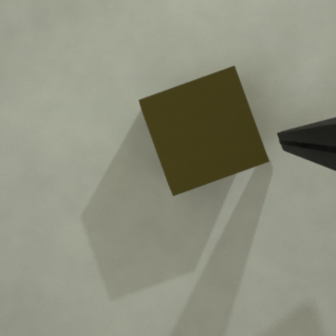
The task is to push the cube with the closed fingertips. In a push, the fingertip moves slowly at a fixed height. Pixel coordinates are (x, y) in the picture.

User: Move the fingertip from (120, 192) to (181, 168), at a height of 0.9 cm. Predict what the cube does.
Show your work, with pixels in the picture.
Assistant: In the picture, it goes mostly right.
The center of mass is at (197, 132).
The push's line passes below the center of mass.
Pushing right, below the center of mass, turns it counterclockwise.
Answer: It slides, and turns counterclockwise by about 15° (seen from above).
